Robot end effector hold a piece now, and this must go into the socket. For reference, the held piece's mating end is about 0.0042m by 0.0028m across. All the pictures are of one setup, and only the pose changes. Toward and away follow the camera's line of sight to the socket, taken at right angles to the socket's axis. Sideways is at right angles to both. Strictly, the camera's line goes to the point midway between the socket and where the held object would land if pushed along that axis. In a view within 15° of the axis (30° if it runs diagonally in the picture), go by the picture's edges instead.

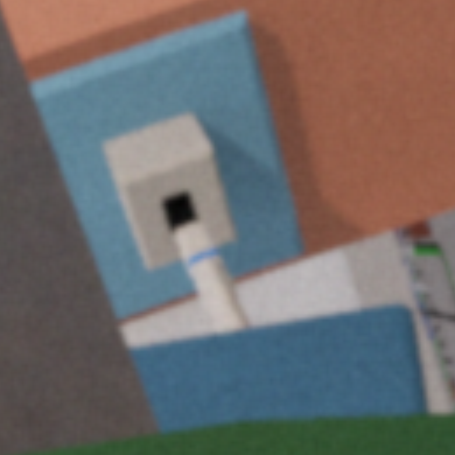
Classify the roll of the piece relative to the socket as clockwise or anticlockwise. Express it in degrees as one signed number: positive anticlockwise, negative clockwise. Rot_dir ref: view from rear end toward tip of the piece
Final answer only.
0
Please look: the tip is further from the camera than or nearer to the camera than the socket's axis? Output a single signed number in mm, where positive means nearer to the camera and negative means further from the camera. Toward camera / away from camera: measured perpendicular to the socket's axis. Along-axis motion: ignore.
0
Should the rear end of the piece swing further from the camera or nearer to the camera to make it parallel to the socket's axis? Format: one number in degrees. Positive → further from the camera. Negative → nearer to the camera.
0
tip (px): (193, 241)
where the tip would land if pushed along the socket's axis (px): (180, 212)
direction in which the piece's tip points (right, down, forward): [-0.26, -0.64, 0.72]

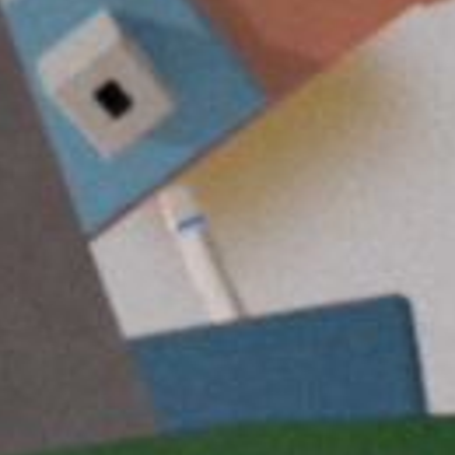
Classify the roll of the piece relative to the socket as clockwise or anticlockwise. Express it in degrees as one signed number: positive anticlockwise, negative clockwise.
-21
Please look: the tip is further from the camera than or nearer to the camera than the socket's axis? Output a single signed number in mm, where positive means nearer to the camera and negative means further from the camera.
-3
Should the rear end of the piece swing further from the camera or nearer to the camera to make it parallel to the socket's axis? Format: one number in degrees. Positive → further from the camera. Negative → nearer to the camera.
-6
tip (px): (178, 204)
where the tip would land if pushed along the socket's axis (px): (135, 115)
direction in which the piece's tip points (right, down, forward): [-0.29, -0.70, 0.65]

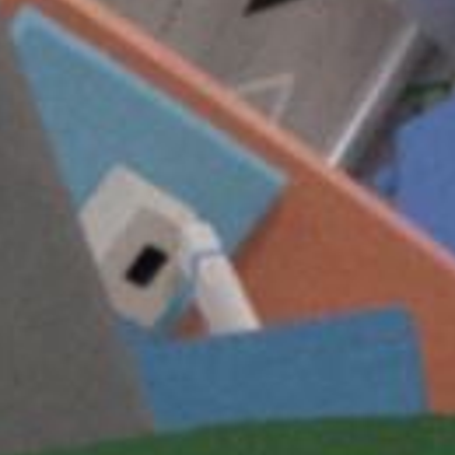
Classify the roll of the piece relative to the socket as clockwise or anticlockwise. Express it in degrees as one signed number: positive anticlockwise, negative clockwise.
35
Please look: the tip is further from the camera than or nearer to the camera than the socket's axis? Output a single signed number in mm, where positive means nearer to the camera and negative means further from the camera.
0
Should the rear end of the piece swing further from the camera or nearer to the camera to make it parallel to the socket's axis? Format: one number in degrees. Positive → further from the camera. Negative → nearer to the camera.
-2
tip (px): (193, 241)
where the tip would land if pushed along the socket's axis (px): (187, 233)
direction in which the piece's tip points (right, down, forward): [-0.26, -0.64, 0.72]

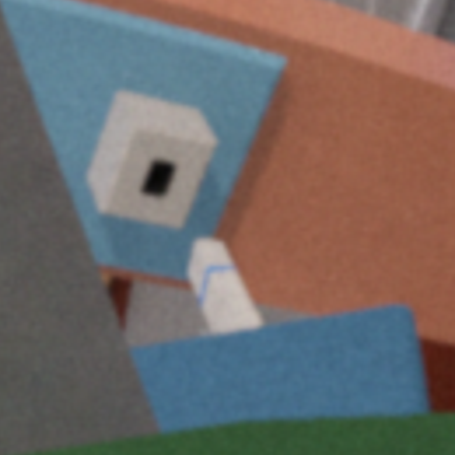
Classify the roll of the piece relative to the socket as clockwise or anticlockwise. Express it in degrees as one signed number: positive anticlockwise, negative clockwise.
9
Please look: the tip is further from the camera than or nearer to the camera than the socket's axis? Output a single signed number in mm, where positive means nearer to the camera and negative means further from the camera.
-1
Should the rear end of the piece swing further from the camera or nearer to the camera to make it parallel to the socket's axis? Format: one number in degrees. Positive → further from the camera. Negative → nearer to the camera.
3
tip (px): (205, 258)
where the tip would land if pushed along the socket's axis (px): (168, 181)
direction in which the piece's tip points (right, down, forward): [-0.23, -0.61, 0.76]

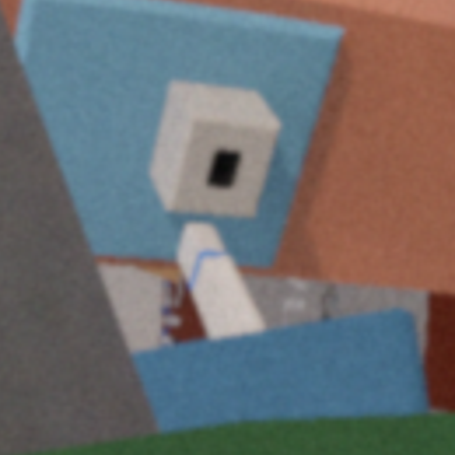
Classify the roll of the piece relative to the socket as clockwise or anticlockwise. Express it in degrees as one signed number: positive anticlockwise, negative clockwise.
-1
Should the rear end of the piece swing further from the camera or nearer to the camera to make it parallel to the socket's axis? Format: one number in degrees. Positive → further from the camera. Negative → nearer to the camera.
0
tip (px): (195, 242)
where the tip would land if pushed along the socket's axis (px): (170, 190)
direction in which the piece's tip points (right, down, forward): [-0.26, -0.64, 0.73]

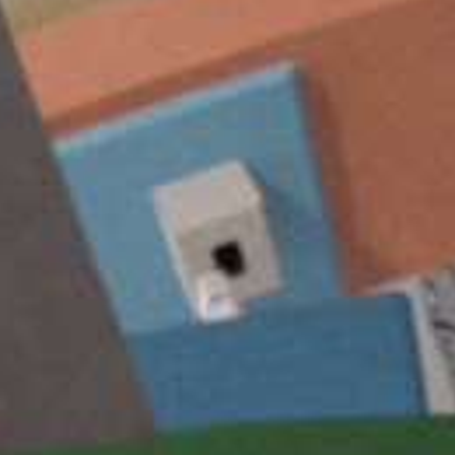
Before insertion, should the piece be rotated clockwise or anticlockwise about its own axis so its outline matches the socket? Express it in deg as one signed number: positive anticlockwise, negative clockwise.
12
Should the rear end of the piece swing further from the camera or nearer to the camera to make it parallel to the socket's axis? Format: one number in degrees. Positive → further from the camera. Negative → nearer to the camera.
8
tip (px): (212, 291)
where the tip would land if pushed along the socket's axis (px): (201, 269)
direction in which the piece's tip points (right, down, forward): [-0.22, -0.54, 0.81]

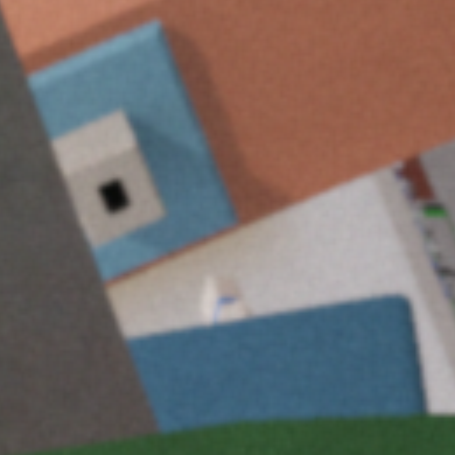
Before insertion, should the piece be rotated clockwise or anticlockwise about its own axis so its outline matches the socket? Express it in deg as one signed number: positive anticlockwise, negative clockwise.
31
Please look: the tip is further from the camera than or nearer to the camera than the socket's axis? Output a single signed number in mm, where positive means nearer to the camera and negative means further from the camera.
0
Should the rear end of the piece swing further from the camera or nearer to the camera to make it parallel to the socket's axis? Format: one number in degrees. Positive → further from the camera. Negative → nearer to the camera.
8
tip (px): (217, 294)
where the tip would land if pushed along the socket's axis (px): (161, 173)
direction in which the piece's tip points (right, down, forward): [-0.20, -0.54, 0.82]

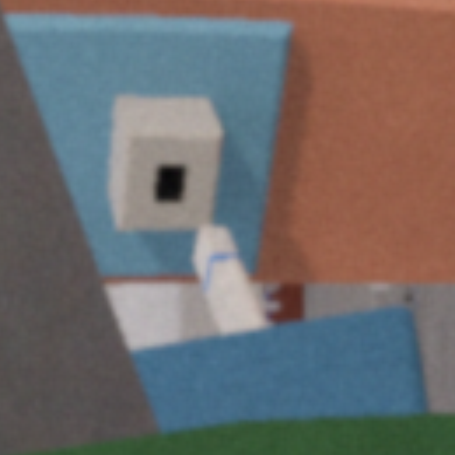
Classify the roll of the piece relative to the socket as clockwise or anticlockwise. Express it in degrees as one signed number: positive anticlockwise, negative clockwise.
-3
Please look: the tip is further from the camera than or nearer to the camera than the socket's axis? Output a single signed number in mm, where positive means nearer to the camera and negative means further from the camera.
-3
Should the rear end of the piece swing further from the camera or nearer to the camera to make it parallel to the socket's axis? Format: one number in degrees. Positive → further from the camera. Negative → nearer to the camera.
0
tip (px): (210, 244)
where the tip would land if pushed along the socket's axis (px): (196, 205)
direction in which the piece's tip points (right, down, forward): [-0.21, -0.64, 0.74]
